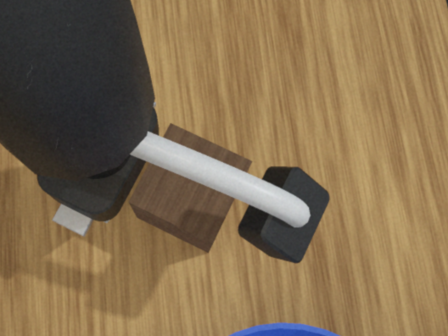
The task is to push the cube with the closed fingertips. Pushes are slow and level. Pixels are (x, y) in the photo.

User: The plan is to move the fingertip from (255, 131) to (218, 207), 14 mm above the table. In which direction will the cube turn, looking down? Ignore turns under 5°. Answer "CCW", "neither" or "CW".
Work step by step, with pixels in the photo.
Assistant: In the photo, it goes mostly down.
The center of mass is at (190, 191). Projected to the push's height, it's at (190, 196).
The push's line passes right of the center of mass.
Pushing down, right of the center of mass, turns it clockwise.
Answer: CW
